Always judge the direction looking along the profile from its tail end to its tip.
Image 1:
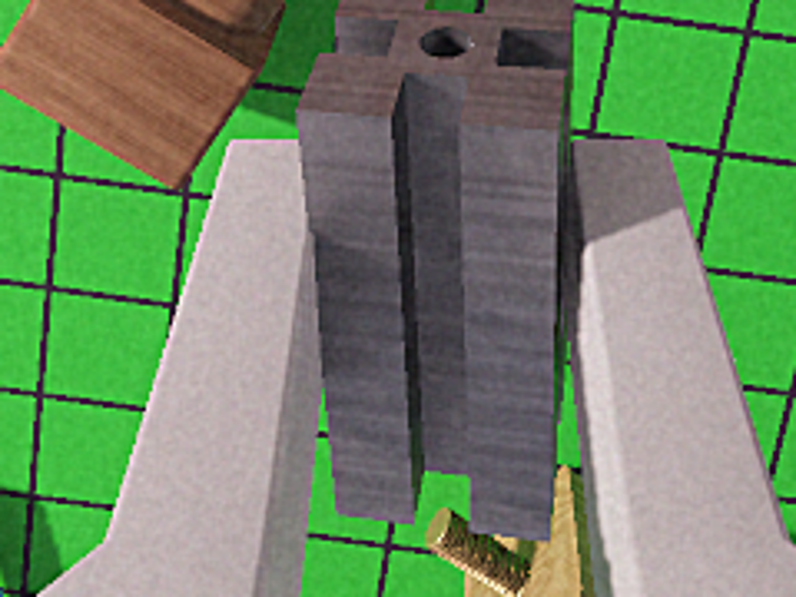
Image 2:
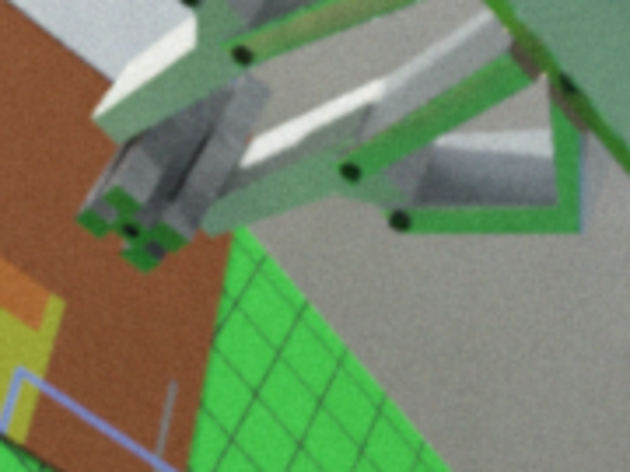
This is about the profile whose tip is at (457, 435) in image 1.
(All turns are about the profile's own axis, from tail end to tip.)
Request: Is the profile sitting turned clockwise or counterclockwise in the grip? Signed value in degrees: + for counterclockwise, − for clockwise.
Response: -9
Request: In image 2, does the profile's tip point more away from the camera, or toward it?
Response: Toward
